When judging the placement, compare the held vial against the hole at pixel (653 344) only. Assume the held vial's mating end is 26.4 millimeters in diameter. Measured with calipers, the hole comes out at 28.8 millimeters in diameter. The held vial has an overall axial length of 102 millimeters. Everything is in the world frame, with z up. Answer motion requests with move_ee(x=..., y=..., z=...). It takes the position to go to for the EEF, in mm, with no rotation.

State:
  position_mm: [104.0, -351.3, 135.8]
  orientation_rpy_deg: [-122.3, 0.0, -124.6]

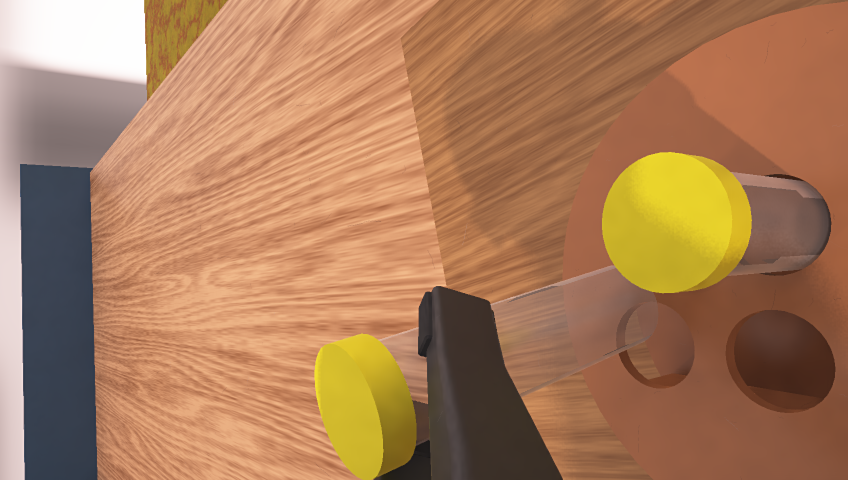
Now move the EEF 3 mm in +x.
move_ee(x=107.0, y=-351.3, z=135.8)
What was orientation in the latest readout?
[-122.3, 0.0, -124.6]
